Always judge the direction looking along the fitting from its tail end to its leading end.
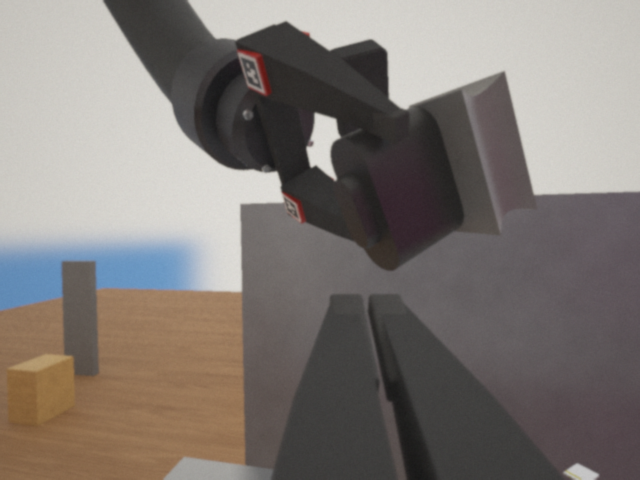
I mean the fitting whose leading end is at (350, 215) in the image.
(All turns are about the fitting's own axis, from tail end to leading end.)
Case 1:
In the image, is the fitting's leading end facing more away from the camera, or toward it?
Toward

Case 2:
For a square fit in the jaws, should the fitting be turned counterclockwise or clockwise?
Counterclockwise

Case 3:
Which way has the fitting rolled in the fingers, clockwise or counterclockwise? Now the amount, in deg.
Clockwise, 30.6°
